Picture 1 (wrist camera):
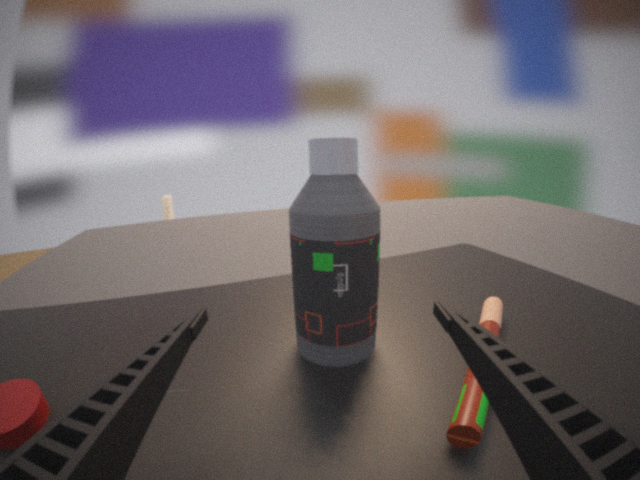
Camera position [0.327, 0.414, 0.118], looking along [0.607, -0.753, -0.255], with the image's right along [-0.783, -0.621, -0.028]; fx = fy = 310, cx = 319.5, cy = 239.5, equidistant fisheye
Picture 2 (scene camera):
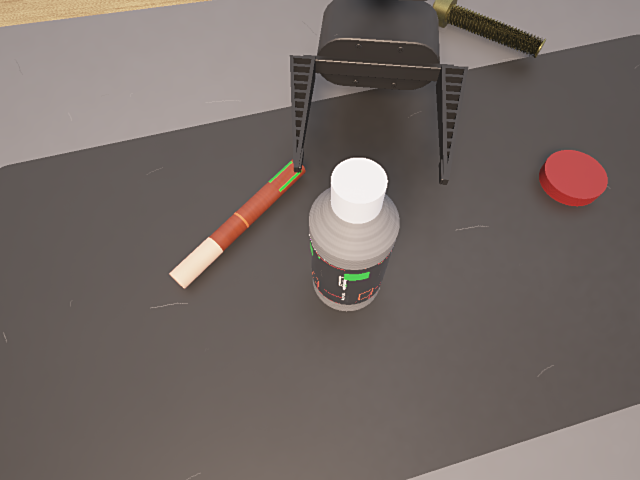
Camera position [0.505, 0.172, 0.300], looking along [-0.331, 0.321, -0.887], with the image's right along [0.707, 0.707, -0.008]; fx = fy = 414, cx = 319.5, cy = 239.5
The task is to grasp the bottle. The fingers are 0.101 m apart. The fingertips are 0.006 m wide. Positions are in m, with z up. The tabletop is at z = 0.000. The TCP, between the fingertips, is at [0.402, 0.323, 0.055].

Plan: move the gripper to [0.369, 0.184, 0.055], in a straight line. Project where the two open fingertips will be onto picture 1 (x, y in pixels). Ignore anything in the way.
[406, 250] and [520, 245]

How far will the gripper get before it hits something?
About 0.060 m

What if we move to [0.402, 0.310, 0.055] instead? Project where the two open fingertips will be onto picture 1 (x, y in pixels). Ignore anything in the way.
[230, 303] and [441, 296]

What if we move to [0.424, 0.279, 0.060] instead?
[249, 267] and [422, 261]

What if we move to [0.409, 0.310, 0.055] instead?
[222, 299] and [428, 293]

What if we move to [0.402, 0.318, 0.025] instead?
[227, 361] and [428, 354]

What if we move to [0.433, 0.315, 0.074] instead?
[184, 256] and [382, 251]

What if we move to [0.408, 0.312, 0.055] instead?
[219, 301] and [428, 294]

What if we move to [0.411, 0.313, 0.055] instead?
[214, 301] and [422, 295]
